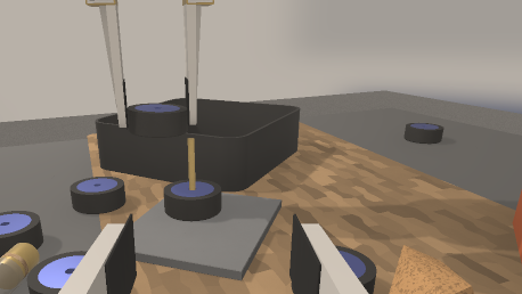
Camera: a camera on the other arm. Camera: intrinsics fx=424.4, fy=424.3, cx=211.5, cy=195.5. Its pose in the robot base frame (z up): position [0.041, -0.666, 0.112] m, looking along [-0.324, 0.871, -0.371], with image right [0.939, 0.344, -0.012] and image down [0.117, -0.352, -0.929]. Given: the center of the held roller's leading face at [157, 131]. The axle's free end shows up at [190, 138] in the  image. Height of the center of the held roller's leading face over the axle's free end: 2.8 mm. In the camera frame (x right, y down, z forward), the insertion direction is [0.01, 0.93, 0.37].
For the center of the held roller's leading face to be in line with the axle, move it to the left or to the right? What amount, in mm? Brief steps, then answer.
Bottom at [157, 131], axle at [190, 138]
Gap along the axis ≈ 2.8 mm
Pushed straight on, it lands at [158, 135]
Its miss has a component of 32.5 px to the left
Scale that way ≈ 1.47 px/mm
Offset = 32.5 / 1.47 = 22.1 mm
Answer: right, 22.1 mm
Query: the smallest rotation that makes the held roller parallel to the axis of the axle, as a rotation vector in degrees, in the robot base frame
[2, -2, 0]
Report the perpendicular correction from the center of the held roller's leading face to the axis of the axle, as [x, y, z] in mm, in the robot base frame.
[25.6, -2.3, 0.0]
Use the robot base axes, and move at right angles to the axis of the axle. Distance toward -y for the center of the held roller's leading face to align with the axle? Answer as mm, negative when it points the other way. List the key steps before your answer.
Move to the right ≈ 22.1 mm, along [0.90, 0.43, 0.00]
Move away from the viewer ≈ -13.1 mm, along [-0.43, 0.90, 0.00]
y: 22.1 × 0.43 + -13.1 × 0.9 = -2.3 mm
Answer: 2.3
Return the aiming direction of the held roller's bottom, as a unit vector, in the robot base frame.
[-0.04, -0.03, -1.00]
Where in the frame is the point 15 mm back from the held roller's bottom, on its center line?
[157, 109]
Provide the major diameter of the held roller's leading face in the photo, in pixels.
59 px
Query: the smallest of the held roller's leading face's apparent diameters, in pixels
13 px
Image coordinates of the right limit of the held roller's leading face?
[187, 131]
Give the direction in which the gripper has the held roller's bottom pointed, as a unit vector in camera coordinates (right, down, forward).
[-0.03, 0.93, 0.36]
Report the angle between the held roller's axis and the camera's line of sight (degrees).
77 degrees
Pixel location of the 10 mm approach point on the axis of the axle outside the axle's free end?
[190, 123]
